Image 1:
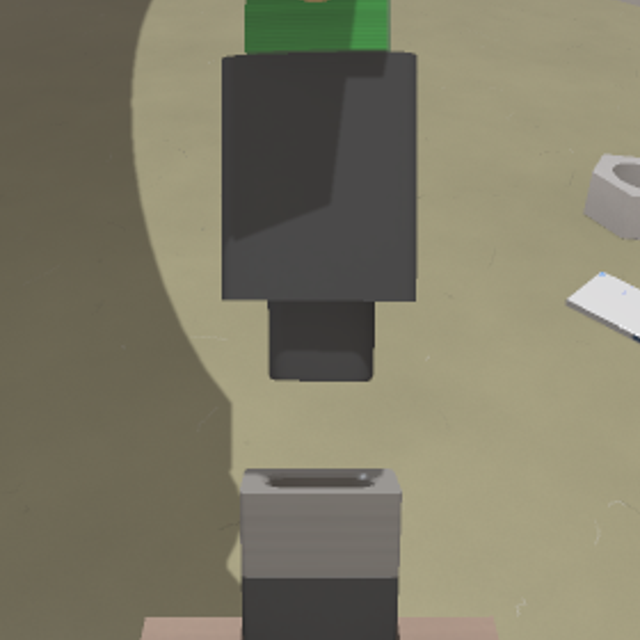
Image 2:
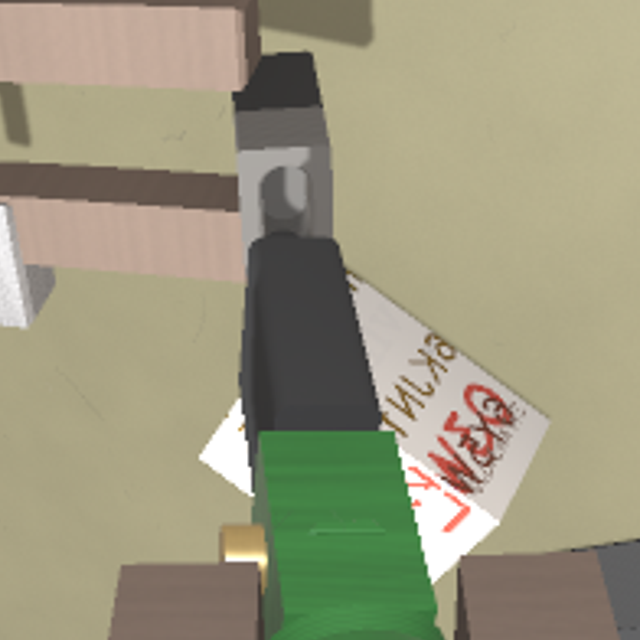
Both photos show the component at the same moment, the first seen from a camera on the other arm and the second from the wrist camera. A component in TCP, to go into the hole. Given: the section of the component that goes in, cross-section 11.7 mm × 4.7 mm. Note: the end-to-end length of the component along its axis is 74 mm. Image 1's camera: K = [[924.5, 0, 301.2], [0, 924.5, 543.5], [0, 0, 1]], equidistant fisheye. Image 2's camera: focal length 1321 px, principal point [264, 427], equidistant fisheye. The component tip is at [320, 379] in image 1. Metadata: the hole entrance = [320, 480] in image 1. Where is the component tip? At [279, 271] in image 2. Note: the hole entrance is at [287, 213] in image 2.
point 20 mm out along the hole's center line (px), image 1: [320, 305]
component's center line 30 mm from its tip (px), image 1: [321, 108]
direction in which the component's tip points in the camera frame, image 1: [0.00, 0.96, 0.29]
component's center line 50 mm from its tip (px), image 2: [340, 615]
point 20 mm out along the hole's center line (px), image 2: [299, 313]
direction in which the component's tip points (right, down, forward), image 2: [-0.09, -0.66, 0.75]
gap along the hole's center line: 12.0 mm
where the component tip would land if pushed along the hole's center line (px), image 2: [273, 214]
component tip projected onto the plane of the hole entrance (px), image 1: [320, 484]
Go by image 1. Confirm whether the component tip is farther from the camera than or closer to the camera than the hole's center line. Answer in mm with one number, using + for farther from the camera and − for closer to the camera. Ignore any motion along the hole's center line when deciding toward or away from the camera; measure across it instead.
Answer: -1.7
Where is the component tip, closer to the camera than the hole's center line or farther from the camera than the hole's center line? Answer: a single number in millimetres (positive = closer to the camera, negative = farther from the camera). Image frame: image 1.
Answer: 1.7
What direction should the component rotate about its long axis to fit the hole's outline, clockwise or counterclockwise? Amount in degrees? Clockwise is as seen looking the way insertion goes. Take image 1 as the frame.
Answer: counterclockwise, 7.0°
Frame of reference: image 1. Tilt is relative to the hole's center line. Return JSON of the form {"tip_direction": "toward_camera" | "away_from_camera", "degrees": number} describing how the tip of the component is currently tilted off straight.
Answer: {"tip_direction": "toward_camera", "degrees": 2.5}
